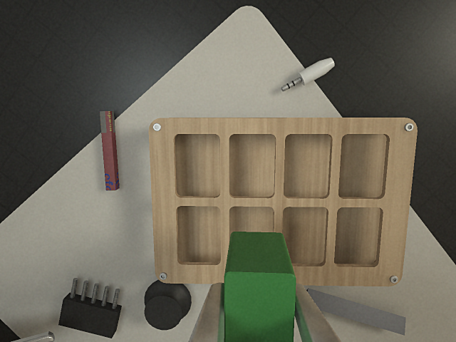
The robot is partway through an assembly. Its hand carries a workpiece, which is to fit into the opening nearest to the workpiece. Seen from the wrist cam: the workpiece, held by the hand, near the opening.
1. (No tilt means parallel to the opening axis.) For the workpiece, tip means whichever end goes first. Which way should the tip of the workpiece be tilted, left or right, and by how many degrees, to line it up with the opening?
Left, 2.0 degrees

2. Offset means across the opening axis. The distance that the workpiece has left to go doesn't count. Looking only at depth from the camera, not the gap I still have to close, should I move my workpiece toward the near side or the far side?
Toward the far side.

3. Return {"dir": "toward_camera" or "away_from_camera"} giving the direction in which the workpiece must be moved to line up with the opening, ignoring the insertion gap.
{"dir": "away_from_camera"}

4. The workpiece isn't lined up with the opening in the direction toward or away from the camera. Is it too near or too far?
Too near
